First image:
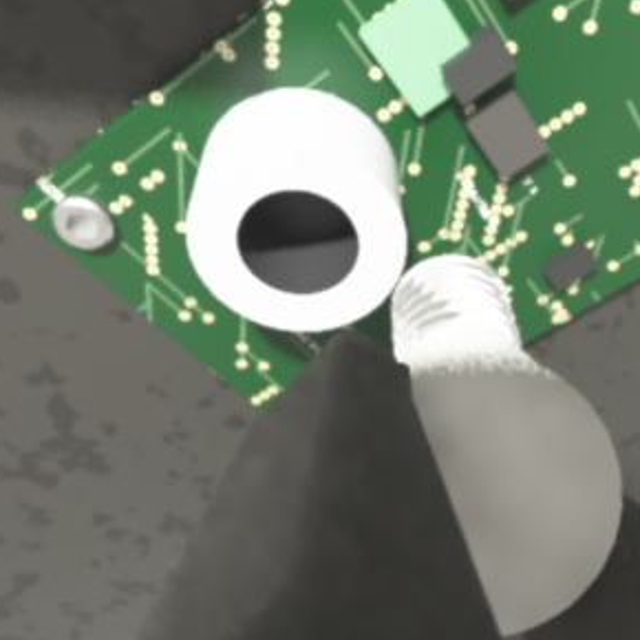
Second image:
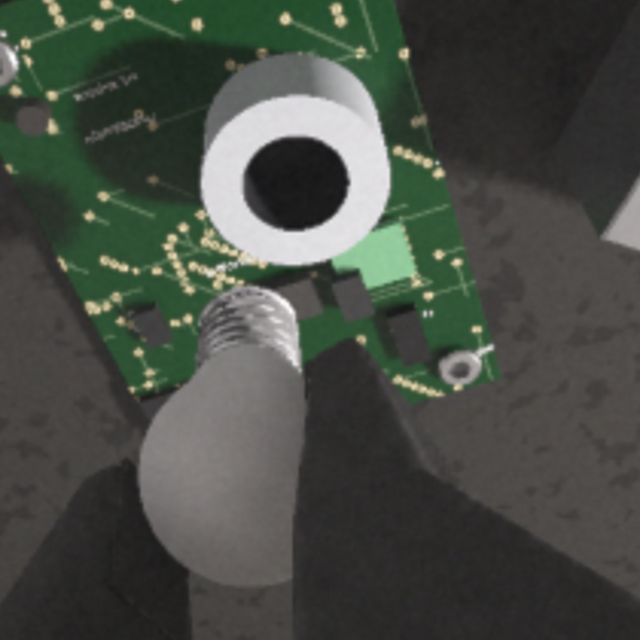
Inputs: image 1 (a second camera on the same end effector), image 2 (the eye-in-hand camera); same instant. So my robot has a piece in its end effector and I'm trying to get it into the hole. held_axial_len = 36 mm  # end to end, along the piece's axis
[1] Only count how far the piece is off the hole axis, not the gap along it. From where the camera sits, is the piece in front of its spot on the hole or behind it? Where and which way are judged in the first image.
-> behind
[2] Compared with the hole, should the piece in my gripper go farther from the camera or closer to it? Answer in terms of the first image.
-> It should go closer to the camera.
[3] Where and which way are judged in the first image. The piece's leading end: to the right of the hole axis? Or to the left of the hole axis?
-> right
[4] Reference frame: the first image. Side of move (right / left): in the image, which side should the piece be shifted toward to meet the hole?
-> Left
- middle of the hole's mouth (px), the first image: [298, 244]
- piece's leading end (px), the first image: [449, 303]
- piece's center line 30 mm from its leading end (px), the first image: [487, 537]
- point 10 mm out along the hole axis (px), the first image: [294, 300]
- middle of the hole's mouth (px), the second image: [295, 184]
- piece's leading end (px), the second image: [248, 325]
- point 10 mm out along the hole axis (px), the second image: [299, 227]
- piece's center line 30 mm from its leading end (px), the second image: [249, 505]
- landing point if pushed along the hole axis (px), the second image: [248, 284]
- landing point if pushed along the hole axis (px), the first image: [442, 256]
